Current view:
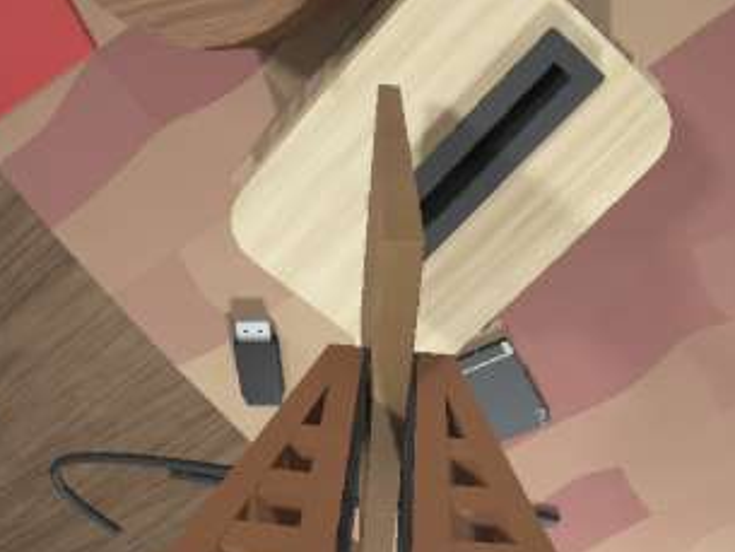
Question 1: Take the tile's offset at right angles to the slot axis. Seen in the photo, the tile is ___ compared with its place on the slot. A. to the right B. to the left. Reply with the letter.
B
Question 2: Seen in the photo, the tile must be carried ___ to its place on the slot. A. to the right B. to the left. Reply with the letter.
A
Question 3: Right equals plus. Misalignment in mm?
-22.7 mm
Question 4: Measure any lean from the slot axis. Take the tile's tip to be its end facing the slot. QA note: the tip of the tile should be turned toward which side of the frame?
Right
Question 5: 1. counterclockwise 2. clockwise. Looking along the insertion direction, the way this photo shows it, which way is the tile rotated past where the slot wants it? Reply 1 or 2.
1
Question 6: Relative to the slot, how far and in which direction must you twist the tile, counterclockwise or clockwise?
Twist it 36° clockwise.
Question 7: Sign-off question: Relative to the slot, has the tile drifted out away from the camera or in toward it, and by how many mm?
Out away from the camera, 5.8 mm
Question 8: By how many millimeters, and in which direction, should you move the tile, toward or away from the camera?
5.8 mm toward the camera
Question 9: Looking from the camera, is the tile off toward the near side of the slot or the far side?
Far side
